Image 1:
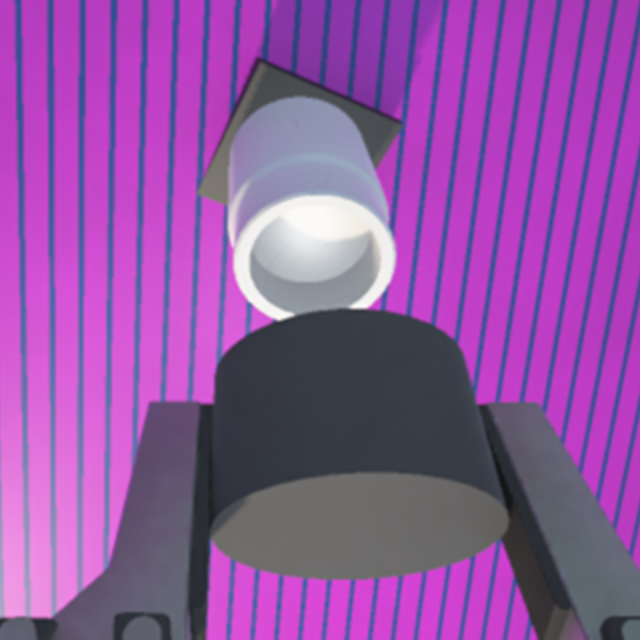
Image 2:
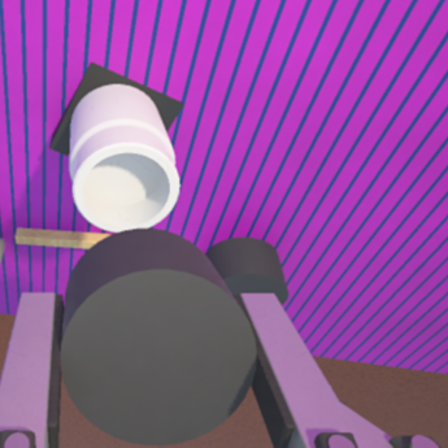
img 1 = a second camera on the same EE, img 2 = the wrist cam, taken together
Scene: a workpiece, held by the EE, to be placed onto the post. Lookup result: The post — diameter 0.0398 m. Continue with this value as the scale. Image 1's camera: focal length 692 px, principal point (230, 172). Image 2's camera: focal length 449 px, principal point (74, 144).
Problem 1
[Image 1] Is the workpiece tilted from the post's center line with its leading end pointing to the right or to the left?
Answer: right
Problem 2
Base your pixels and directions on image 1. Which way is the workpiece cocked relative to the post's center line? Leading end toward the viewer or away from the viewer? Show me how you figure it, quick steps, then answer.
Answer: If it were straight, the workpiece would be seen about 44° from end-on
It's seen about 61° from end-on
Its back end leans 61 - 44 = 17° away from the viewer, so its leading end points toward the viewer
=> toward
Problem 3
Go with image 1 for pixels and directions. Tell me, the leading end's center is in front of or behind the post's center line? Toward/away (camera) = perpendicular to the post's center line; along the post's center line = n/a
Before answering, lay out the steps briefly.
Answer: Image 1: leading end at (338, 379), post at (314, 263)
Image 2: leading end at (142, 302), post at (126, 191)
Let g be the gap along the axis, d the offset away from image 1's camera, and s the offset to the right in image 1
s ≈ 0.6 mm
In image 1 it looks 21.1 mm out along the axis: 0.57 g + 0.82 d = 21.1
In image 2 it looks 31.8 mm out along the axis: 0.55 g - 0.84 d + 0.01 s = 31.8
Solving: g = 47.1 mm, d = -7.0 mm
=> in front
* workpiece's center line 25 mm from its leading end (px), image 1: (355, 527)
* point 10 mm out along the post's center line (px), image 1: (319, 288)
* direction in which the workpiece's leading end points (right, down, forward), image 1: [0.00, -0.69, 0.72]
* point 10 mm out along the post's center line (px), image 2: (128, 206)
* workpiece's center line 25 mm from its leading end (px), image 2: (157, 358)
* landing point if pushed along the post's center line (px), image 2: (127, 207)
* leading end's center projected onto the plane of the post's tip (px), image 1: (313, 239)
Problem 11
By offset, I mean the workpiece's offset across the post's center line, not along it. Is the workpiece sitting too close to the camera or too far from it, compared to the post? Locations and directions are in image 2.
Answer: Too far
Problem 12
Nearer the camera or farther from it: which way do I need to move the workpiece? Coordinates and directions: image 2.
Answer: Nearer the camera.
